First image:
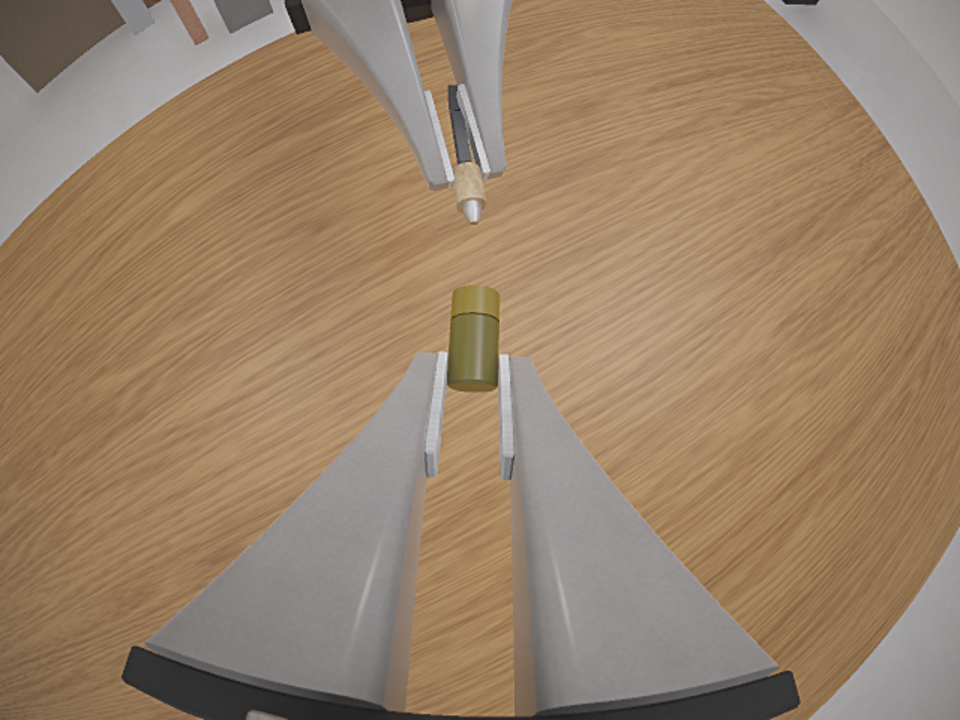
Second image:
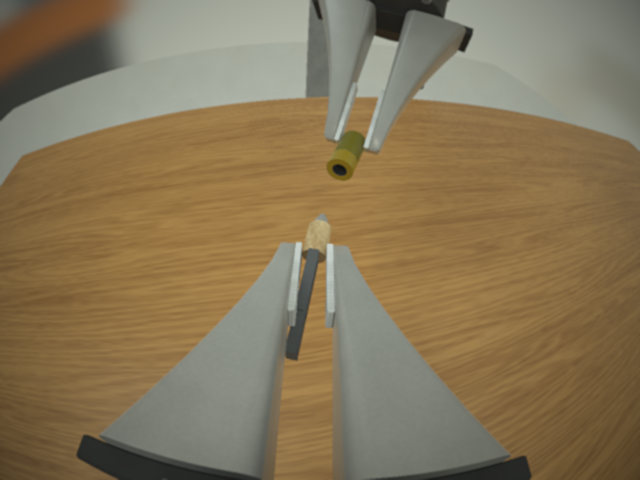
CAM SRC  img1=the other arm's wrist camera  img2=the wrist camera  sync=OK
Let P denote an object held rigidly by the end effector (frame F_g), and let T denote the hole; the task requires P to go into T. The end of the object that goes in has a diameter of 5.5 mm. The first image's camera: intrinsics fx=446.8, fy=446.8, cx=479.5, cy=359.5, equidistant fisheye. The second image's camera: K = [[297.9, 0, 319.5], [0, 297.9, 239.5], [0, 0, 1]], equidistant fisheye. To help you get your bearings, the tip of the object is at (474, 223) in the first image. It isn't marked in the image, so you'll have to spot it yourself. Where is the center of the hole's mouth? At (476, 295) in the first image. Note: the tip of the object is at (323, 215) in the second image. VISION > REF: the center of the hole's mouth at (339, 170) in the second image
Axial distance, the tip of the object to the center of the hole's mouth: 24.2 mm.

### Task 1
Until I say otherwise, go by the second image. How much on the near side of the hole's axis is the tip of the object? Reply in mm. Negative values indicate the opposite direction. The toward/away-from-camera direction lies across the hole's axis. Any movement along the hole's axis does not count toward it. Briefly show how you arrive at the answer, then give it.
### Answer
The second image: tip at (323, 215), hole at (339, 170)
The first image: tip at (474, 223), hole at (476, 295)
Let g be the gap along the axis, d the offset away from the second image's camera, and s the offset to the right in the second image
s ≈ 2.1 mm
In the second image it looks 18.7 mm out along the axis: 0.69 g + 0.72 d - 0.01 s = 18.7
In the first image it looks 20.8 mm out along the axis: 0.91 g - 0.4 d - 0.1 s = 20.8
Solving: g = 24.3 mm, d = 2.7 mm
Final answer: -2.7
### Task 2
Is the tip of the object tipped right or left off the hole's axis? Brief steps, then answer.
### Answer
Tip at (323, 215)
50 mm back along its center line: (295, 339)
If it were straight, that would be at (268, 332)
The difference has a component of 26.7 px right
At about 3.23 px/mm, that's 26.7 / 3.23 = 8.3 mm
Its back end leans asin(8.3 / 50) = 10° that way, so its tip points left
Final answer: left
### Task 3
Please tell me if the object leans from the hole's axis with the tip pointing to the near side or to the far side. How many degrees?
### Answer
far side, 4 degrees
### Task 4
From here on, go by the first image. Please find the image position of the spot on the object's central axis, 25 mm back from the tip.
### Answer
(463, 157)
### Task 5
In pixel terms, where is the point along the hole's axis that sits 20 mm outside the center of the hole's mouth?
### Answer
(478, 229)
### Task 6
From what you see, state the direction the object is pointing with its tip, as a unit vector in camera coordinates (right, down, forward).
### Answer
[0.14, 0.96, -0.25]
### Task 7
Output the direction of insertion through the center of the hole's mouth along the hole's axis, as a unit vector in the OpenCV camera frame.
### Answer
[-0.04, 0.96, -0.28]
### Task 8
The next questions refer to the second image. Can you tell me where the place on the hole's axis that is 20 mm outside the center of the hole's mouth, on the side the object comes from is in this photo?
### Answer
(323, 201)
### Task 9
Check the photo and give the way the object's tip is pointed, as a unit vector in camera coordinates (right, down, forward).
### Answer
[0.18, -0.80, 0.58]
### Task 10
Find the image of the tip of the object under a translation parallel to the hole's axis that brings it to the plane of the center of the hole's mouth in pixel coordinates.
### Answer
(341, 176)
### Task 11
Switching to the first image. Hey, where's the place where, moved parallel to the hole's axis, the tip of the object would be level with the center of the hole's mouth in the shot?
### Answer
(470, 300)
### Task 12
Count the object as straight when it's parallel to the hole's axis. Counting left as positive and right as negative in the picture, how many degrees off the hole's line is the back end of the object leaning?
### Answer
10°
